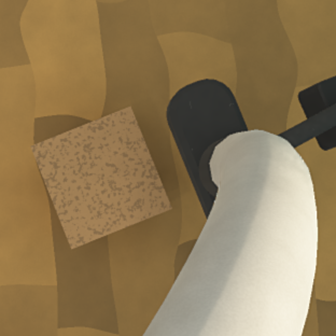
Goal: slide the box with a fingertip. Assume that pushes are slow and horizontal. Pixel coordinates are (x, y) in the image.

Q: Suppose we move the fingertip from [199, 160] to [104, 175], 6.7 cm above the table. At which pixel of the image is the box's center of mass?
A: [100, 179]

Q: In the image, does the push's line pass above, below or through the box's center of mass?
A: Through it

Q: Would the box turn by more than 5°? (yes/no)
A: no
